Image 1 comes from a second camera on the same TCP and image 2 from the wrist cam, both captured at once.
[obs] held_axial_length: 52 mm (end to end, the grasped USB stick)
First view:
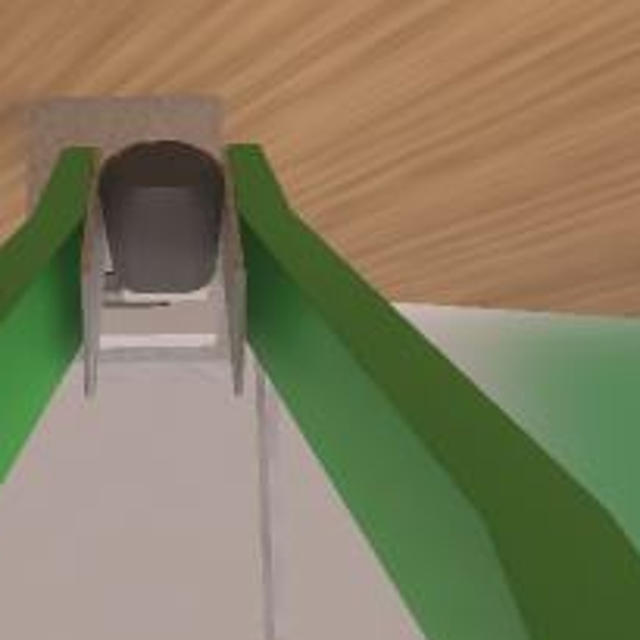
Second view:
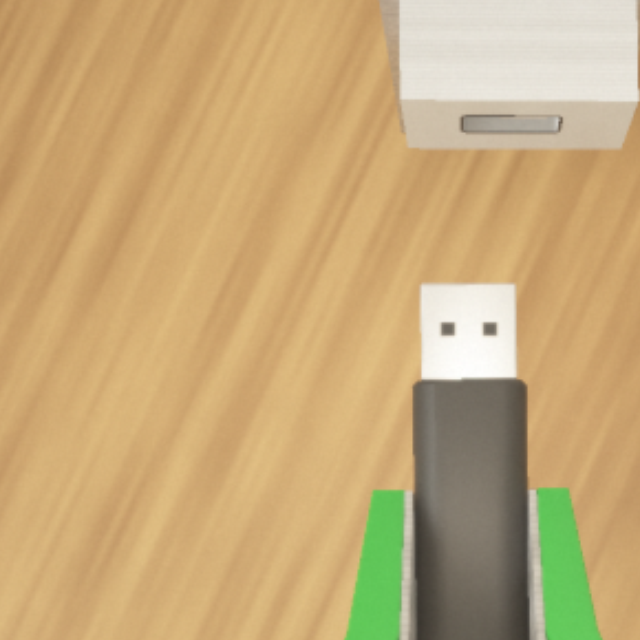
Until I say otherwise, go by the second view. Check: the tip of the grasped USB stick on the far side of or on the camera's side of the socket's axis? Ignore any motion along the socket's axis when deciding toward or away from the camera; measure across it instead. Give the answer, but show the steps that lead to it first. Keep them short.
Tip at [468, 286], socket at [511, 124]
Gap along the axis ≈ 22.3 mm
Pushed straight in, it lands at [466, 112]
Its miss has a component of 12.0 px towards the camera
Scale that way ≈ 3.11 px/mm
Offset = 12.0 / 3.11 = 3.9 mm
Final answer: camera's side

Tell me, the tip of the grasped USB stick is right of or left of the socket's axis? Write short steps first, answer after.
Tip at [468, 286], socket at [511, 124]
Gap along the axis ≈ 22.3 mm
Pushed straight in, it lands at [466, 112]
Its miss has a component of 44.7 px left
Scale that way ≈ 7.74 px/mm
Offset = 44.7 / 7.74 = 5.8 mm
Final answer: left

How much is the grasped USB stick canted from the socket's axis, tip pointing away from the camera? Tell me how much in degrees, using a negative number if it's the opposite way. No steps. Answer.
-4
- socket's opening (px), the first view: [129, 289]
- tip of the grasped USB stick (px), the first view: [165, 286]
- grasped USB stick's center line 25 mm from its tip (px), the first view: [163, 235]
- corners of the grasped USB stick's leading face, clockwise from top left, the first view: [123, 272], [205, 270], [206, 300], [124, 301]
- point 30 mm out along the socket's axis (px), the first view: [122, 250]
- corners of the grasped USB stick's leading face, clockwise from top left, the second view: [420, 283], [516, 283], [514, 289], [421, 289]
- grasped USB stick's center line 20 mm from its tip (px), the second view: [470, 444]
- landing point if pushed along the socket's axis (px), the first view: [165, 311]
